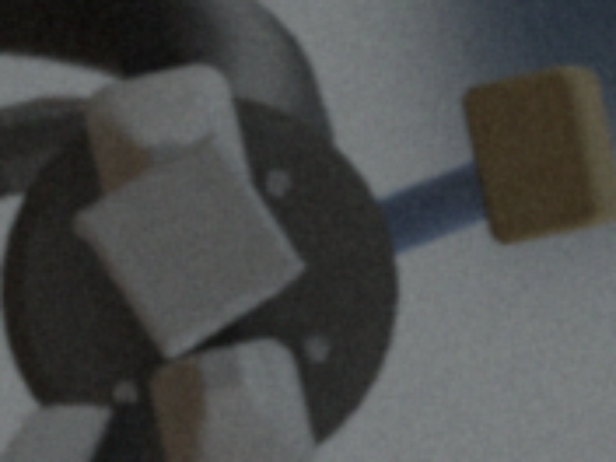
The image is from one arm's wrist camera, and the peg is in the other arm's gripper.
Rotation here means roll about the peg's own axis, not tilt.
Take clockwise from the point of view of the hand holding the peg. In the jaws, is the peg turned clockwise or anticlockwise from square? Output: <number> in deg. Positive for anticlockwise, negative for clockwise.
-20
